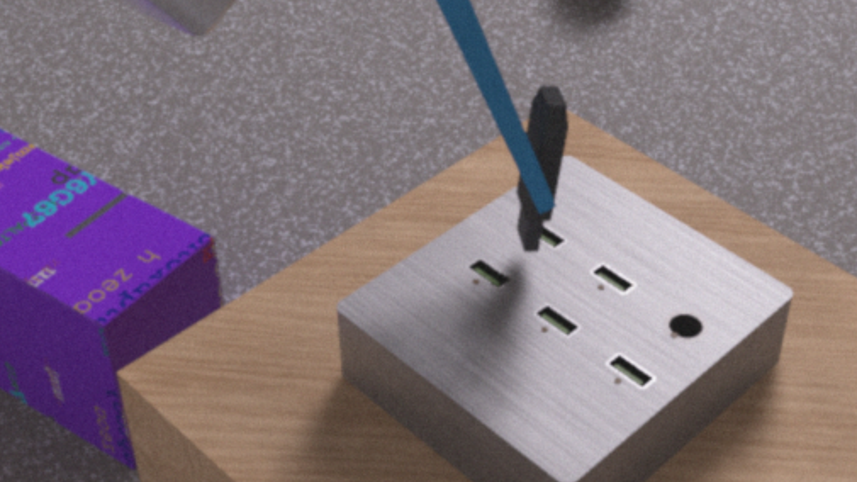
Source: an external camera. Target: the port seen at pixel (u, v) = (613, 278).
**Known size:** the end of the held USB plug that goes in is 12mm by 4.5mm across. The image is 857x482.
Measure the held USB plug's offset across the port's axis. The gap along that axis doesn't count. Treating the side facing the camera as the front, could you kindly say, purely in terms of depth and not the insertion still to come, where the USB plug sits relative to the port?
Behind it

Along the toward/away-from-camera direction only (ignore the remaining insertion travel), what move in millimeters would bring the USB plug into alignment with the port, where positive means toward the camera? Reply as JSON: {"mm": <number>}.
{"mm": 7}

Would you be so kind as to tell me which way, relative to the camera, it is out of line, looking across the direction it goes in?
Away from the camera

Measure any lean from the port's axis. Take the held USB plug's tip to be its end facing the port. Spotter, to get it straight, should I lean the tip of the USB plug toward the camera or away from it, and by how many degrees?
Away from the camera, 8°

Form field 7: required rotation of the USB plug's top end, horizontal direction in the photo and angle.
Left, 6°

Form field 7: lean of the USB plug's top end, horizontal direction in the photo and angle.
Right, 6°

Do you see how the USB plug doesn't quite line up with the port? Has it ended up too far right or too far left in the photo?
It's ended up too far left.

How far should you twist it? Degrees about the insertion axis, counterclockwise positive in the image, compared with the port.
+36

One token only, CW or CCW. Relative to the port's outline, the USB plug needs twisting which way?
CCW

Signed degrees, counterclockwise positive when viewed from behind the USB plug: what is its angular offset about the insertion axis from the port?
-36
